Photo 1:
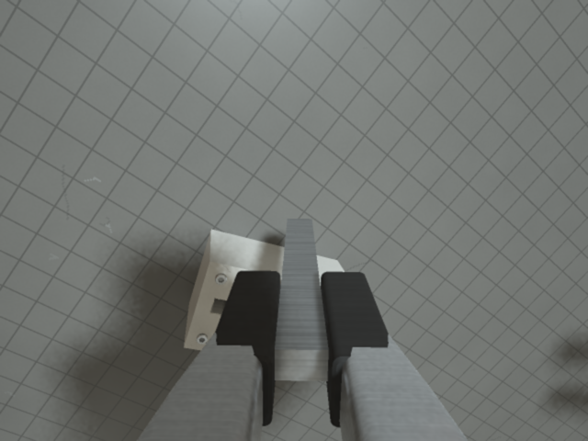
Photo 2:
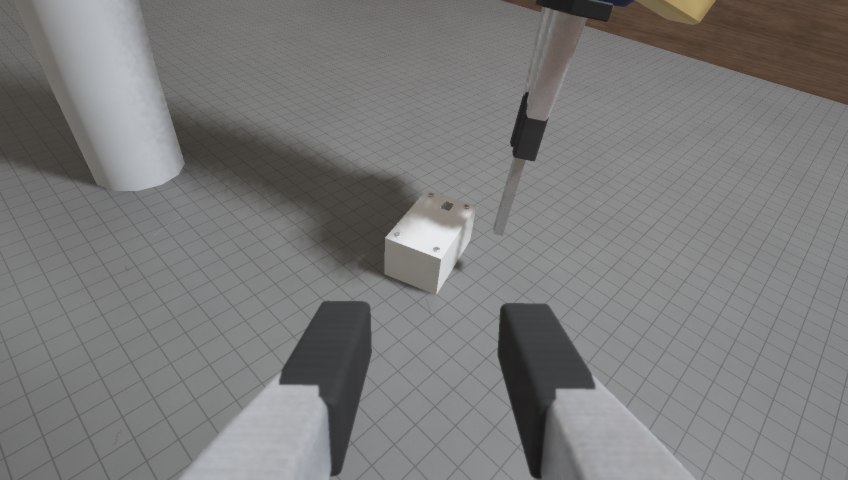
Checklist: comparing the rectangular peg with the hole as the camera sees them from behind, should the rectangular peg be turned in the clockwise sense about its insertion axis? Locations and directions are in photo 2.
Yes
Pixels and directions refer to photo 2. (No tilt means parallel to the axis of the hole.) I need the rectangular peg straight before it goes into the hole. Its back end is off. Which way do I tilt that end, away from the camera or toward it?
Toward the camera.
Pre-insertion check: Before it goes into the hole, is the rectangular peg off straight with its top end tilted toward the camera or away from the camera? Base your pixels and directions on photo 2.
Its top end is tilted 11° away from the camera.
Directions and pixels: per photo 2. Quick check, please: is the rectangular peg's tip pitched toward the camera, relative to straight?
Yes
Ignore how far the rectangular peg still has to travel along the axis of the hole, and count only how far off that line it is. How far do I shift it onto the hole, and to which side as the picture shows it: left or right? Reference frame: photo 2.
34 mm to the left
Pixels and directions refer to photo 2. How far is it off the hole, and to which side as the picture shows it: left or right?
34 mm to the right
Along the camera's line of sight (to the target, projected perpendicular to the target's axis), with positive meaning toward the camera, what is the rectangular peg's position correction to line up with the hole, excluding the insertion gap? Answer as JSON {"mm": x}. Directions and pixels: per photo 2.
{"mm": -24}
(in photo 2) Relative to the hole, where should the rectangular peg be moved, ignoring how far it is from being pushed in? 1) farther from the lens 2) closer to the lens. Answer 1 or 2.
1
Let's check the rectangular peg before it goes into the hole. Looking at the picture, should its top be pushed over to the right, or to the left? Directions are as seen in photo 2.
Left
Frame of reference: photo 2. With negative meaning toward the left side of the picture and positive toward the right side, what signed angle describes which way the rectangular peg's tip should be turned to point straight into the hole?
+3°
